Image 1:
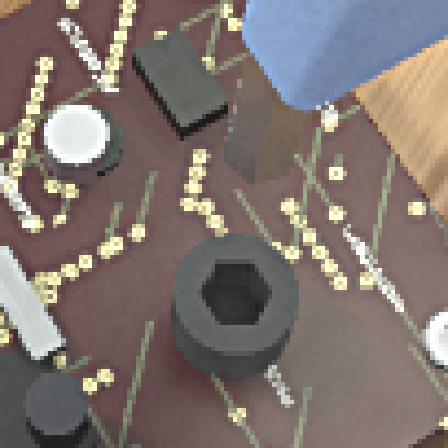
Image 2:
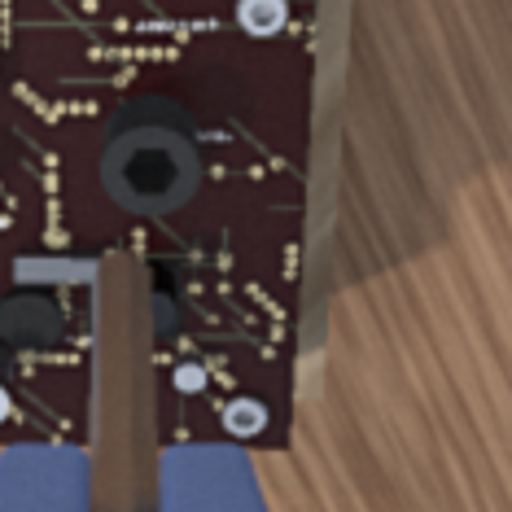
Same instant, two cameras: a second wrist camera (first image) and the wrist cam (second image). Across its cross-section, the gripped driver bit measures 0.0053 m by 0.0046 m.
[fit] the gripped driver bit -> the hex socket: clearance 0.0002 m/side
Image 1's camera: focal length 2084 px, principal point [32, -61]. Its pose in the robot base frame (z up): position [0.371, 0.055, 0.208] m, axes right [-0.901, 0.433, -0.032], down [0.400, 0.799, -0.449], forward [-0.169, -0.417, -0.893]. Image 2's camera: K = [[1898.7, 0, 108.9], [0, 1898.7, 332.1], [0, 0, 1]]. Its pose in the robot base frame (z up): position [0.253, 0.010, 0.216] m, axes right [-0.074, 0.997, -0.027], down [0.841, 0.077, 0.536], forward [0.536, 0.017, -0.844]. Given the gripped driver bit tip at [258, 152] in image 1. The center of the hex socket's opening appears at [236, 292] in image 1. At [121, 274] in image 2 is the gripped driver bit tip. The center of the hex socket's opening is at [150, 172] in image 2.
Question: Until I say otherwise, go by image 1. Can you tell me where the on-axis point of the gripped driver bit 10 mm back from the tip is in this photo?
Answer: [273, 99]
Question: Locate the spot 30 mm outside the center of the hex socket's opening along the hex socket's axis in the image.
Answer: [260, 158]
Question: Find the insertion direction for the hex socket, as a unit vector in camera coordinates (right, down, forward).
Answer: [0.03, 0.45, 0.89]
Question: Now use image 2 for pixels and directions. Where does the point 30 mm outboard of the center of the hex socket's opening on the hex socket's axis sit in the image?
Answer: [147, 333]
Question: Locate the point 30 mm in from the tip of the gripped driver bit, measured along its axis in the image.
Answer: [123, 470]
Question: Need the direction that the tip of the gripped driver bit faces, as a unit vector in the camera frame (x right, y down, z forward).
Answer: [0.00, -0.52, 0.86]
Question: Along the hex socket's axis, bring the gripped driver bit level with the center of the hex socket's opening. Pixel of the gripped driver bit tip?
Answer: [126, 154]
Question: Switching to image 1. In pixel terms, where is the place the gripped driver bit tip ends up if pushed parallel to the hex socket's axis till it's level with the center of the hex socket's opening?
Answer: [239, 255]
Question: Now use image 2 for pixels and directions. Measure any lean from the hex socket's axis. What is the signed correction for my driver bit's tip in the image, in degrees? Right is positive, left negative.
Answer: 2°
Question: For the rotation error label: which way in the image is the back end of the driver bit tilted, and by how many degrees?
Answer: Right, 2°
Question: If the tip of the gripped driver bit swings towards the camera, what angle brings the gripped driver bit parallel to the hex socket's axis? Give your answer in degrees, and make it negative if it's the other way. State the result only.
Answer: 1
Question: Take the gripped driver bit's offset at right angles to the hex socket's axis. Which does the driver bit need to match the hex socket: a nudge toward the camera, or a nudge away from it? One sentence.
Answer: It needs a nudge away from the camera.
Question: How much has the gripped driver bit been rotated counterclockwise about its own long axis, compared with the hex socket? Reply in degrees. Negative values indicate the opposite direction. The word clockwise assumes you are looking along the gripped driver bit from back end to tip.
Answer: 17
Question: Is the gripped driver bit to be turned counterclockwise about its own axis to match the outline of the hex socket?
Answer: No
